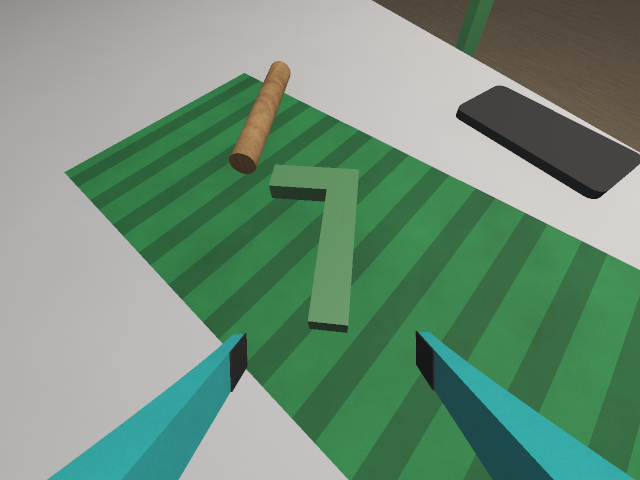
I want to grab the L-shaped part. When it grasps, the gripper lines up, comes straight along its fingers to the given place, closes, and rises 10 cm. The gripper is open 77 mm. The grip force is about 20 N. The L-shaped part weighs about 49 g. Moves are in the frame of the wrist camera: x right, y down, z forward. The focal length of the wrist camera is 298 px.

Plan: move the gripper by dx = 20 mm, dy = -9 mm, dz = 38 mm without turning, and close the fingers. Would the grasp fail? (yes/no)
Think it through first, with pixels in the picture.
Open fingertips: [297, 310] and [429, 308]
Their height above the table: 10 mm
Way in: clear.
The fingers overlap it by 9 mm from their tips.
Width at the pads: 23 mm
Once gripped, the pads press on it head-on.
Weight: about 49 g
Center of mass: [326, 222]
The pads can hold that.
Answer: no

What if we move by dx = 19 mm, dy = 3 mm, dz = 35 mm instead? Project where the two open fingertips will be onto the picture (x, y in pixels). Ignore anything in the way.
[294, 333] and [429, 331]

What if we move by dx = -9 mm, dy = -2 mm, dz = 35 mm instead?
[246, 324] and [380, 322]
